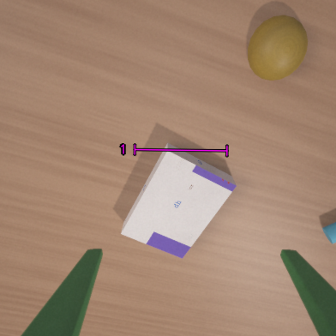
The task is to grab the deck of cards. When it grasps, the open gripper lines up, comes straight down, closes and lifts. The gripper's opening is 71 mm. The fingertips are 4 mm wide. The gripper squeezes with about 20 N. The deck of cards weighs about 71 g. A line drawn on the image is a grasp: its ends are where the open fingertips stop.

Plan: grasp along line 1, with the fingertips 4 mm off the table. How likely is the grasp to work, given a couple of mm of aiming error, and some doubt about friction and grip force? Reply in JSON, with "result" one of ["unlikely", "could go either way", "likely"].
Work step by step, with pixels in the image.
Open fingertips: (134, 149) and (227, 150)
Way in: clear.
The fingers overlap it by 13 mm from their tips.
They only catch its edge, so the first finger pushes it aside.
Answer: {"result": "unlikely"}
